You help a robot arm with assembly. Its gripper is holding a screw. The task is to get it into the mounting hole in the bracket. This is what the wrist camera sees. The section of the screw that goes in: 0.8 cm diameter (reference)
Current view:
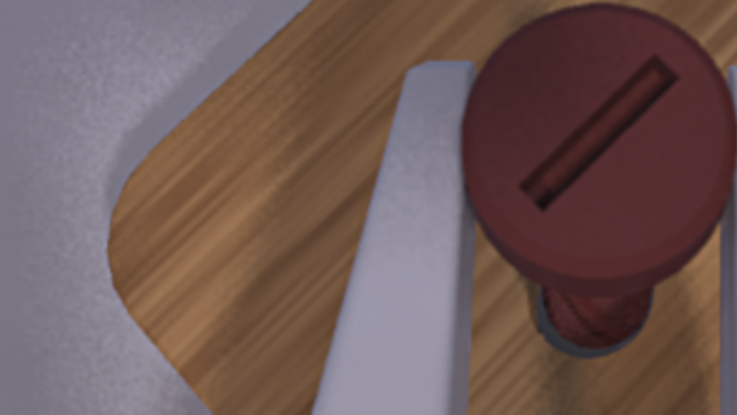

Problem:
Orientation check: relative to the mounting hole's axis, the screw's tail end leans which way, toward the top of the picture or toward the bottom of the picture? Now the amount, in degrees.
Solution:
0°

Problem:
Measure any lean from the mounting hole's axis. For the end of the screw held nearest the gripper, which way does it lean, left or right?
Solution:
right

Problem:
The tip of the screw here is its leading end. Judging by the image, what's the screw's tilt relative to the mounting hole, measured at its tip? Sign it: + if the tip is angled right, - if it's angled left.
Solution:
-7°

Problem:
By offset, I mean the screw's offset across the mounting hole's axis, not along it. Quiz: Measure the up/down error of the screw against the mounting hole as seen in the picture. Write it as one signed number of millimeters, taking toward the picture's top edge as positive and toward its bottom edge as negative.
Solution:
-1 mm

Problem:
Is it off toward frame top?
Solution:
No

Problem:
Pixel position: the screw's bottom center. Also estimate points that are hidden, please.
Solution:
[596, 294]

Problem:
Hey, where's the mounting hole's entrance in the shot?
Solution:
[590, 291]

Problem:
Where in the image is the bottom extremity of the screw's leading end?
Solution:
[595, 349]

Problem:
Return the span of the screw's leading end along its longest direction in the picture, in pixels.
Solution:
108

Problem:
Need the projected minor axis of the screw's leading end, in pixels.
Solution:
105

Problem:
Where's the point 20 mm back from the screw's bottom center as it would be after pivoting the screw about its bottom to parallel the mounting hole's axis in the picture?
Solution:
[559, 227]

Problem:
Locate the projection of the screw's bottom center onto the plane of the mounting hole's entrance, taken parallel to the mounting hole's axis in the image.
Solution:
[600, 301]
